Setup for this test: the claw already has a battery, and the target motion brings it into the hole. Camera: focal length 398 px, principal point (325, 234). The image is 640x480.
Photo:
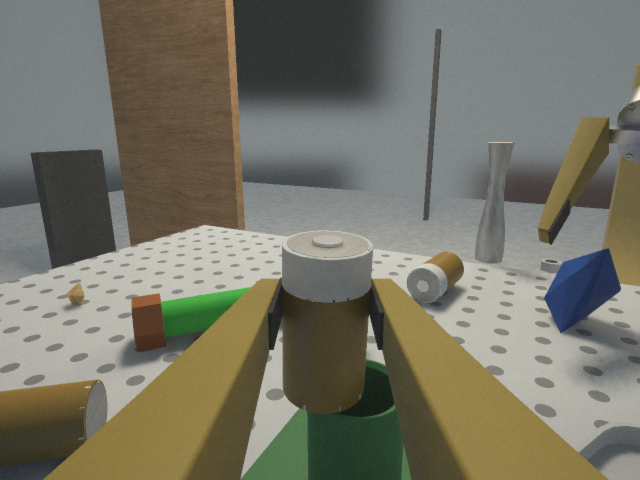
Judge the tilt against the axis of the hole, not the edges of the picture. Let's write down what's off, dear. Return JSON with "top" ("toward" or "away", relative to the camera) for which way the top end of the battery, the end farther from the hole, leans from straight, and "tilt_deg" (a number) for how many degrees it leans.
{"top": "toward", "tilt_deg": 2}

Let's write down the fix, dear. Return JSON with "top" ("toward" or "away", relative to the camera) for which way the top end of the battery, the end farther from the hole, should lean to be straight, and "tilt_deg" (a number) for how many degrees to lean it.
{"top": "away", "tilt_deg": 2}

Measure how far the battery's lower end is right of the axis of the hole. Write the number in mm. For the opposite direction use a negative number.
-13.5

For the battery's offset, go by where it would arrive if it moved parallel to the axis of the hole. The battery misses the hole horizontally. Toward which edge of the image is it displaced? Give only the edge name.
left

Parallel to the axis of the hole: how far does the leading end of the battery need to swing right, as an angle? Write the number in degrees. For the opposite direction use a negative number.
2

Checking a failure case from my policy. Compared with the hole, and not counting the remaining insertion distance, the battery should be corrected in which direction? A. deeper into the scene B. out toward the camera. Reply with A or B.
A

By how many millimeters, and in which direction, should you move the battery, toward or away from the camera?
2.1 mm away from the camera

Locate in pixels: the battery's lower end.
(323, 385)

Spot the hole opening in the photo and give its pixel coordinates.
(356, 384)

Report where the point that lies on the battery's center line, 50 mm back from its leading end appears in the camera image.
(326, 271)

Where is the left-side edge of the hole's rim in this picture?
(315, 383)

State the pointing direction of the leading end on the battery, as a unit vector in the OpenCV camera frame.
[-0.03, 0.95, 0.30]

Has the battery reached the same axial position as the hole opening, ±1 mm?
yes

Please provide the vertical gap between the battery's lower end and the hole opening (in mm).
0.9 mm

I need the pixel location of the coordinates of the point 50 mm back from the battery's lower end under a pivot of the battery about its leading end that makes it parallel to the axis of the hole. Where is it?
(323, 269)

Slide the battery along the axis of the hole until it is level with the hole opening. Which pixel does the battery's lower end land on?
(323, 387)

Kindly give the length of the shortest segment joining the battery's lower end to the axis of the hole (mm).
13.7 mm
